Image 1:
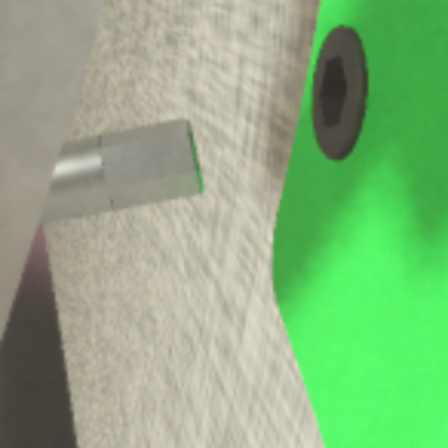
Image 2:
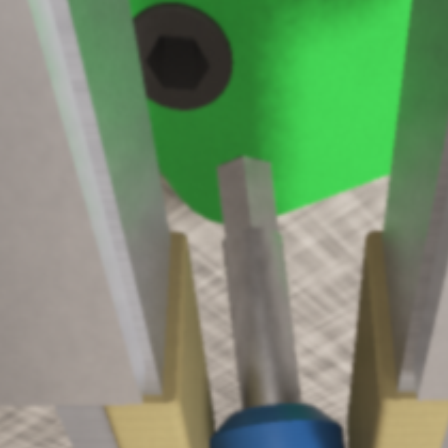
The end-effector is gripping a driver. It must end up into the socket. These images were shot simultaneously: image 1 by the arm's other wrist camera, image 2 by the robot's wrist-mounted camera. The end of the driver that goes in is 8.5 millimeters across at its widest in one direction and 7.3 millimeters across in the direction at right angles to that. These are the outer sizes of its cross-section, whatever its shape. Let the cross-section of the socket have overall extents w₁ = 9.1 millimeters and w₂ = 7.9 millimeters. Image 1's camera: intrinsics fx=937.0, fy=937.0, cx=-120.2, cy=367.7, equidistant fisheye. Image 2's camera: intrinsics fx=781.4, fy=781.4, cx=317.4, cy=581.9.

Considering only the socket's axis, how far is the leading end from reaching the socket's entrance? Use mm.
16 mm

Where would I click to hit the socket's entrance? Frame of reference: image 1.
[332, 92]

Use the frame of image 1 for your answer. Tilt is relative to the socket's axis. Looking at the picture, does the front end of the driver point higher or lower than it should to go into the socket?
higher

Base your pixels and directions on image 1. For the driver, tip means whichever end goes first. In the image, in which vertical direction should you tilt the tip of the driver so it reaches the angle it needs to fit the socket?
Down

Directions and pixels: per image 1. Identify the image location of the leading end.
[197, 154]

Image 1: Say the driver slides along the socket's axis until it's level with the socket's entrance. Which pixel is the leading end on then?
[338, 168]

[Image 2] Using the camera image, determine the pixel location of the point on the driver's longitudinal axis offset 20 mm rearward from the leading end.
[260, 312]

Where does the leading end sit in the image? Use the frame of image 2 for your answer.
[243, 169]

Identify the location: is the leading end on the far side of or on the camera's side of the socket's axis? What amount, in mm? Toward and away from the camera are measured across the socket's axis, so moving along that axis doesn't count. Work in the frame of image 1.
4 mm to the camera's side

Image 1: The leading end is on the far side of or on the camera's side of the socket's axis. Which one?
camera's side

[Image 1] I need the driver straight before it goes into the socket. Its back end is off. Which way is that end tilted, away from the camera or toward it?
Away from the camera.

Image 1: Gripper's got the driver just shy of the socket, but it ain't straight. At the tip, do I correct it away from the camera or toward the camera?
Away

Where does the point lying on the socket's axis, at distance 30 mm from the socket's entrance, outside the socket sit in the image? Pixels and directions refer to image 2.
[177, 232]

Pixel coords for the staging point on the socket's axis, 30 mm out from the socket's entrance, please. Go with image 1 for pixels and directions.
[72, 67]

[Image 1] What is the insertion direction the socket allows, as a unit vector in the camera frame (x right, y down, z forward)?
[0.99, 0.05, -0.10]

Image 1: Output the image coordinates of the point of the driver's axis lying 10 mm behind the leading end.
[107, 172]

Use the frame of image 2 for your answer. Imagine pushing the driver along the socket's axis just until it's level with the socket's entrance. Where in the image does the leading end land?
[240, 82]

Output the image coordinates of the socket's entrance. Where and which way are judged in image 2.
[178, 63]

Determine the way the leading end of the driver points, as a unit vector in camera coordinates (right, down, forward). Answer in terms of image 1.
[0.92, -0.16, -0.36]
